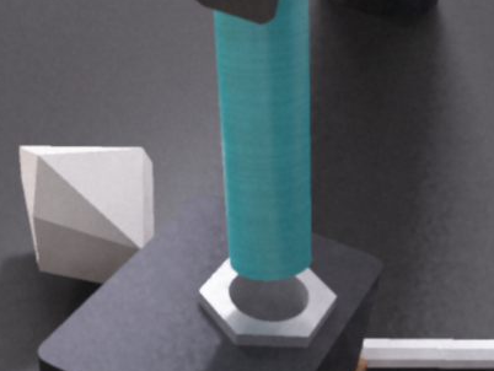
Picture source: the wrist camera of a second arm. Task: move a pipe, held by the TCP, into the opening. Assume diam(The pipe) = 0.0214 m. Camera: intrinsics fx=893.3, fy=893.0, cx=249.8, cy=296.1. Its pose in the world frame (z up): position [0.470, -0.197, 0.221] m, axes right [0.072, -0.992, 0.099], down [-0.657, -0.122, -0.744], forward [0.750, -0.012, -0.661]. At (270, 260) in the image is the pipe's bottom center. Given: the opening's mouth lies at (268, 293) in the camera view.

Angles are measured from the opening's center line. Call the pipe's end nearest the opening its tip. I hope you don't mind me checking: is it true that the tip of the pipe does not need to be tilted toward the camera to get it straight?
Yes

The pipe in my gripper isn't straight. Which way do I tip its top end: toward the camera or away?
Toward the camera.

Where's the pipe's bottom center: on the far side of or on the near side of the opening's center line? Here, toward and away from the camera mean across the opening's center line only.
near side

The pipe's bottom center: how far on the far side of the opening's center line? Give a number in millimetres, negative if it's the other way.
-3.6

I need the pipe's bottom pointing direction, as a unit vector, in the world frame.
[-0.19, -0.15, -0.97]

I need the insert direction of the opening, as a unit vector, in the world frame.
[0.00, 0.00, -1.00]

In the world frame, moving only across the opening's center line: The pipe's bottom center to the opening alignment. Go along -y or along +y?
-y

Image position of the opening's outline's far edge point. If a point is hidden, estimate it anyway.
(272, 267)

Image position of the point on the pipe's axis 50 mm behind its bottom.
(263, 70)

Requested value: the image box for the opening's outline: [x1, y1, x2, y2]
[228, 267, 309, 321]

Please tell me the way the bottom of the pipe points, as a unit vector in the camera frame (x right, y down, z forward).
[0.04, 0.87, 0.50]

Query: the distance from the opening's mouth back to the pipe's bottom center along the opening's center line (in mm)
14.5 mm

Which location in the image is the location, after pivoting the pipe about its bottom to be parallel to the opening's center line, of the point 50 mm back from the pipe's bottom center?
(295, 88)

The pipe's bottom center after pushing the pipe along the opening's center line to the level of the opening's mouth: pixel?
(264, 301)

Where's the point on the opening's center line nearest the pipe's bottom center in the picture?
(274, 252)
